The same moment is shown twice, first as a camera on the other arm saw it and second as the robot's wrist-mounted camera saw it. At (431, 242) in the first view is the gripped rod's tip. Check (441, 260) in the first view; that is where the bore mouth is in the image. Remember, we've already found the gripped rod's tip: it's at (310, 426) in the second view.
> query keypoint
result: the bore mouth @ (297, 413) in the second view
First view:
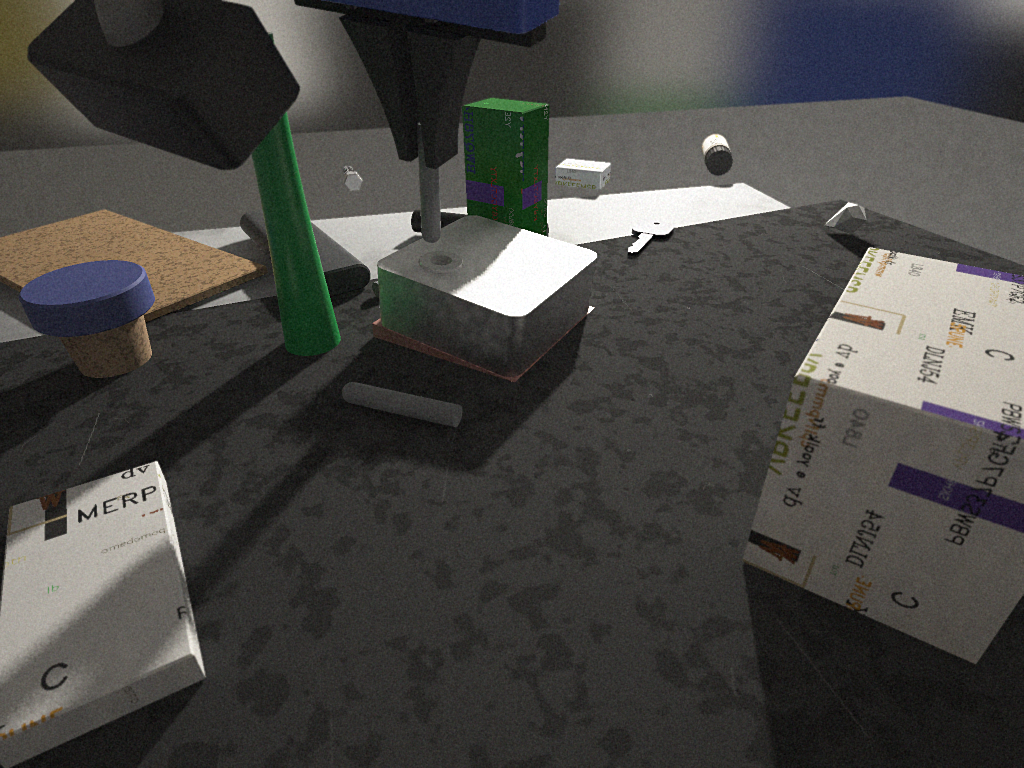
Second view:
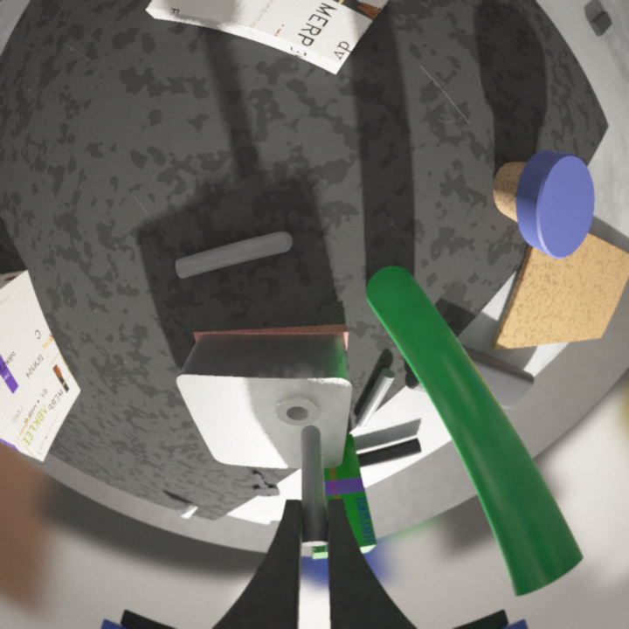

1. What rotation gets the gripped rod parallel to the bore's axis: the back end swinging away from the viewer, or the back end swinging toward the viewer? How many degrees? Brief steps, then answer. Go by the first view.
Leading end at (431, 242)
30 mm back along its center line: (429, 172)
If it were straight, that would be at (431, 173)
The difference has a component of 0.7 px away from the viewer
At about 0.81 px/mm, that's 0.7 / 0.81 = 0.9 mm
Its back end leans asin(0.9 / 30) = 2° that way, so its leading end points toward the viewer
Final answer: 2° toward

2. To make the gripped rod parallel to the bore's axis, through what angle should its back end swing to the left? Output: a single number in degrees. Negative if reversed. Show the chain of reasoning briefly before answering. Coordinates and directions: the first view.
Leading end at (431, 242)
30 mm back along its center line: (429, 172)
If it were straight, that would be at (431, 173)
The difference has a component of 2.0 px to the left
At about 2.47 px/mm, that's 2.0 / 2.47 = 0.8 mm
Its back end leans asin(0.8 / 30) = 2° that way, so its leading end points to the right
Final answer: -2

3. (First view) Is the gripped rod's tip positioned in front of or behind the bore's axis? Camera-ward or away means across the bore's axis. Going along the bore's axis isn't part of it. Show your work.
The first view: leading end at (431, 242), bore at (441, 260)
The second view: leading end at (310, 426), bore at (297, 413)
Let g be the gap along the axis, d the offset away from the first view's camera, and s the offset to the right in the first view
s ≈ -4.1 mm
In the first view it looks 7.6 mm out along the axis: 0.9 g + 0.43 d = 7.6
In the second view it looks 5.5 mm across the axis (right is positive): 0.66 d - 0.75 s = 5.5
Solving: g = 6.7 mm, d = 3.7 mm
Final answer: behind

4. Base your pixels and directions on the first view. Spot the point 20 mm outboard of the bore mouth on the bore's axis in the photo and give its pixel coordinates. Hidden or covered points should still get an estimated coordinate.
(441, 216)

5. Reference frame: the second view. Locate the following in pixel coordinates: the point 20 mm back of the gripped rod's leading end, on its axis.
(312, 469)

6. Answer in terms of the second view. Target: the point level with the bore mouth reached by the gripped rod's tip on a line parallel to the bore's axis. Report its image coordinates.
(310, 414)

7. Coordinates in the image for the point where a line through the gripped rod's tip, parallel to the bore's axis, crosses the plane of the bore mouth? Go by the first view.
(431, 256)
